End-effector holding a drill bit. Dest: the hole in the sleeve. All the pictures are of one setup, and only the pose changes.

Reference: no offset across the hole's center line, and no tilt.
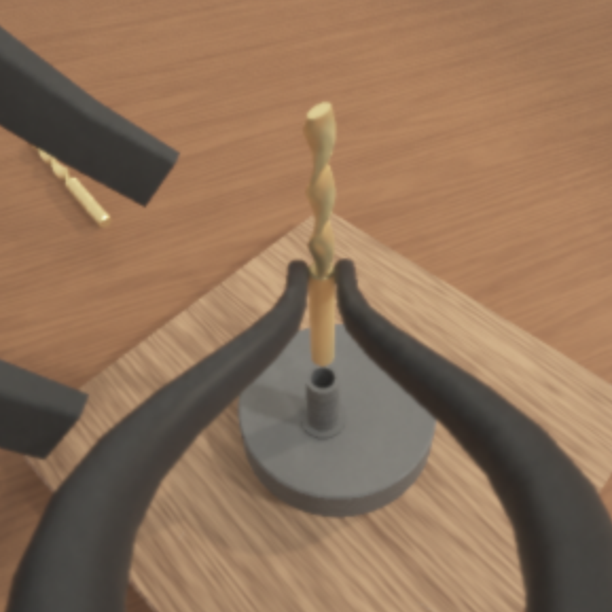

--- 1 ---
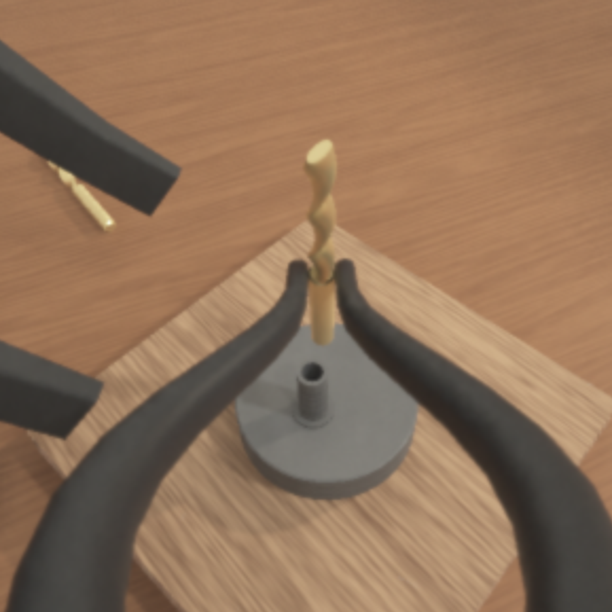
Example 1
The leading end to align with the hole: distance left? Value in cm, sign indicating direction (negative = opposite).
0.31
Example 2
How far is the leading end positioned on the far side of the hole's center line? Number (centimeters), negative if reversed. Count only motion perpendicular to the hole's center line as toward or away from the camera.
-0.42
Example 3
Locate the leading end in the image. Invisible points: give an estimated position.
[322, 336]
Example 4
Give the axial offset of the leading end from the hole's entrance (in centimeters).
2.32

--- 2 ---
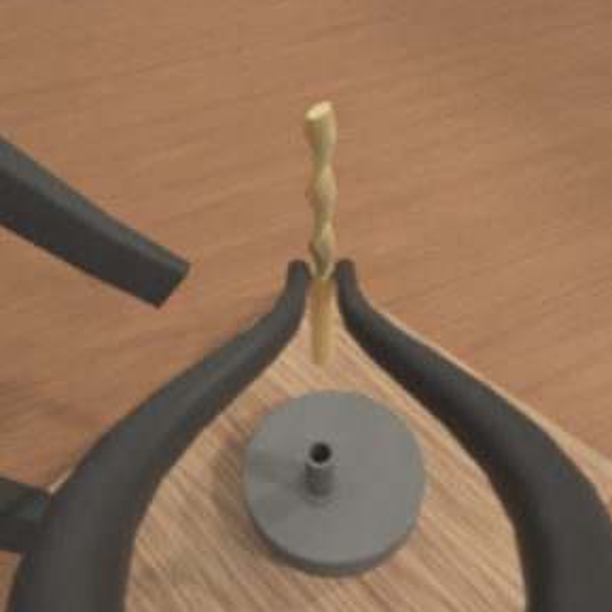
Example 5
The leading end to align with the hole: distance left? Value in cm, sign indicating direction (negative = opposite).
0.12
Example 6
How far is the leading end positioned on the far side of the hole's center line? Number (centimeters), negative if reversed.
0.63
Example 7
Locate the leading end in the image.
[322, 357]
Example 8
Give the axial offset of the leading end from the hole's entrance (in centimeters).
4.00

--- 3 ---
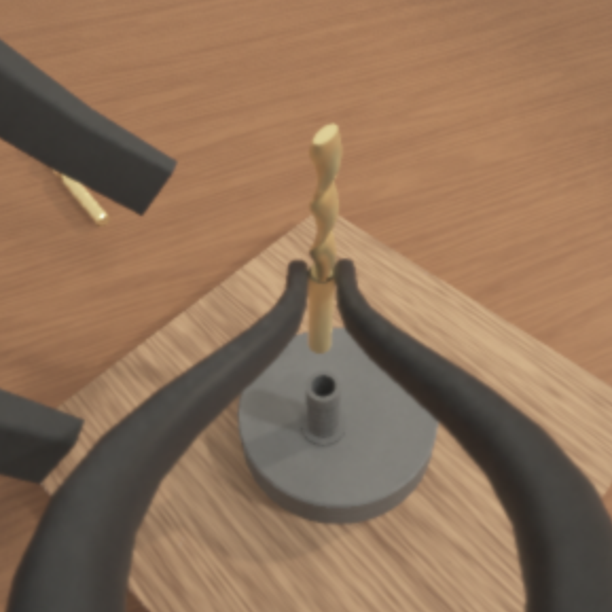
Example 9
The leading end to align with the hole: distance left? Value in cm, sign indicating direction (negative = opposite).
-0.08
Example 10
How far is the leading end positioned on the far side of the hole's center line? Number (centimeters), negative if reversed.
0.71
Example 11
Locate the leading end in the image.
[319, 344]
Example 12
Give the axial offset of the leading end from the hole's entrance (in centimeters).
0.91

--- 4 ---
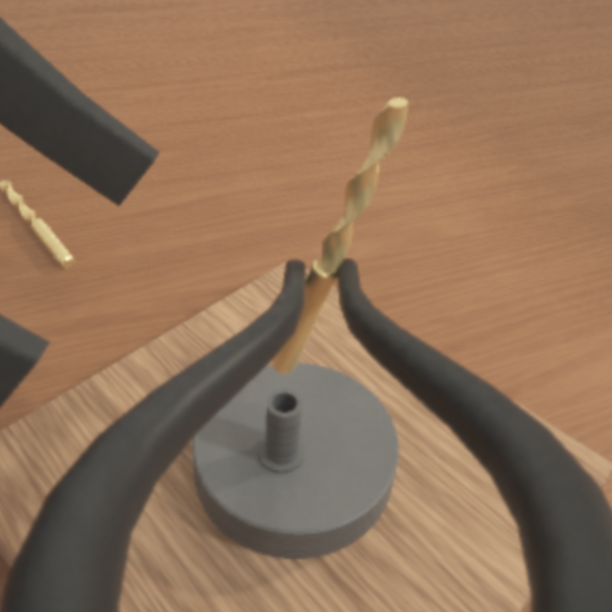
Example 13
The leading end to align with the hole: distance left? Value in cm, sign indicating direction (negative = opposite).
-0.11
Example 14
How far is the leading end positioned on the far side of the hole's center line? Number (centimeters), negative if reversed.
0.15
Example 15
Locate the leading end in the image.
[282, 366]
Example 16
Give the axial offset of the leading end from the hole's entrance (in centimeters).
1.22

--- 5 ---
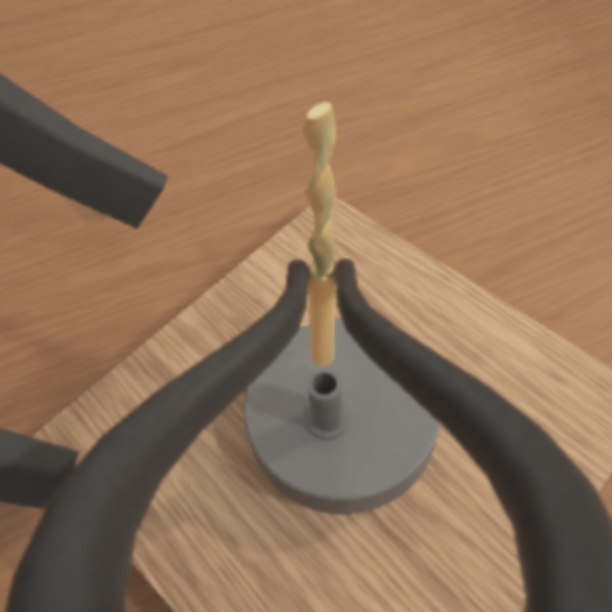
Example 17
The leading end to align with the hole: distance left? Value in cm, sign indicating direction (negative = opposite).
0.01
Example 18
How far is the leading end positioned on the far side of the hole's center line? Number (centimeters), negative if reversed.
0.14
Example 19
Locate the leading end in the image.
[322, 357]
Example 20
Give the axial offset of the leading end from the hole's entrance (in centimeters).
1.17

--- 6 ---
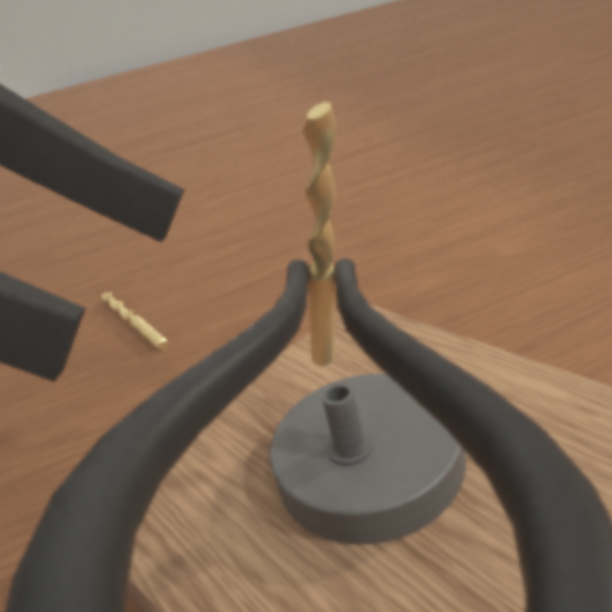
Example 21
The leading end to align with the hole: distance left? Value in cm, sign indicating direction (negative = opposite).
-0.18
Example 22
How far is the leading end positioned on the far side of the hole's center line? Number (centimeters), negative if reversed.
-0.90
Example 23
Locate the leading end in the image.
[322, 357]
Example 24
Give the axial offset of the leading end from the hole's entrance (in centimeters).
2.00

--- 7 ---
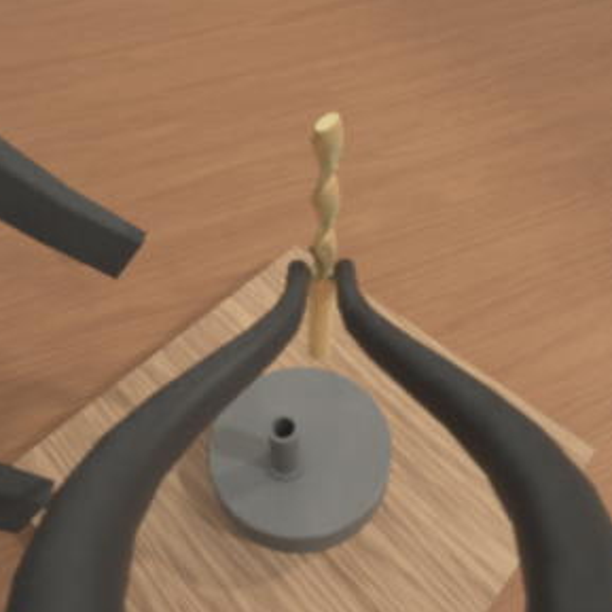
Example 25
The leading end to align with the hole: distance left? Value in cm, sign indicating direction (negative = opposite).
1.08
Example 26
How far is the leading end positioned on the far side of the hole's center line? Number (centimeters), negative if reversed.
0.39
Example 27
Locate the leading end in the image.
[318, 351]
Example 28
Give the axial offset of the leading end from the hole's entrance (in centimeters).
3.28
